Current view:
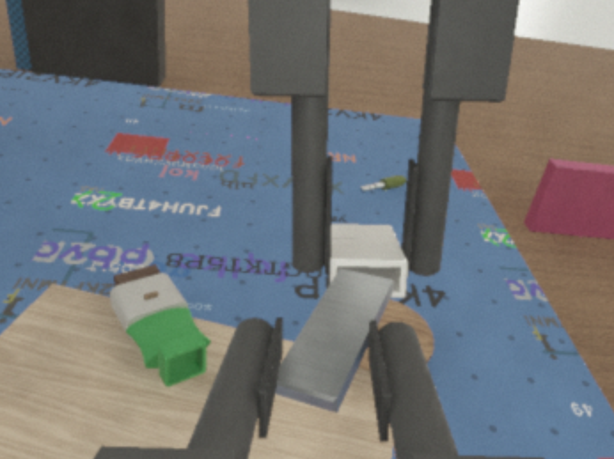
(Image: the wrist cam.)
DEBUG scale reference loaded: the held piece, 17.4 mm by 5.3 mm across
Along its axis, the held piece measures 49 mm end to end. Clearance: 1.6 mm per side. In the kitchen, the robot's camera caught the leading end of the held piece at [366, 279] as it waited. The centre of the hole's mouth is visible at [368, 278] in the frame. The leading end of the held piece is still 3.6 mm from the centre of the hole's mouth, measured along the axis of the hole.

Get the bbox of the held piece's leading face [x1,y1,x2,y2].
[343, 269, 391, 289]
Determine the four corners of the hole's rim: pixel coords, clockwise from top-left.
[336, 265], [401, 267], [399, 292], [336, 290]
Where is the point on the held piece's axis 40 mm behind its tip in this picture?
[316, 371]
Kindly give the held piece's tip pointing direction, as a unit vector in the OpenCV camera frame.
[0.37, -0.51, 0.77]
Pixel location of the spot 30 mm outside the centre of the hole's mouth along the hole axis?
[375, 316]
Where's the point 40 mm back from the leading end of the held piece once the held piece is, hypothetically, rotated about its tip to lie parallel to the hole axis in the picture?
[377, 334]
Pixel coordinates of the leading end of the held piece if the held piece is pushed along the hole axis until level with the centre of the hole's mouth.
[366, 275]
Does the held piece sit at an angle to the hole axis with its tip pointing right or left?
Right
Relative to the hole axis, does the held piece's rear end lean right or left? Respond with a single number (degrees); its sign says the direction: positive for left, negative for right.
25
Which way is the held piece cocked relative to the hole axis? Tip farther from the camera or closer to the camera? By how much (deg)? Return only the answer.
Closer, 16 deg
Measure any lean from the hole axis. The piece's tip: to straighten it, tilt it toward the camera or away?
Away, by 16°.
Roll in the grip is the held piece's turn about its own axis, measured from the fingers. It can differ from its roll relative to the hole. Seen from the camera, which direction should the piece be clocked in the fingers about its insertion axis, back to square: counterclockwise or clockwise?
clockwise
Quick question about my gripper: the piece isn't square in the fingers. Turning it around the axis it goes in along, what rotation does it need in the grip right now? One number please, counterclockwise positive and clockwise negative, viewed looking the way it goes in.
-4°
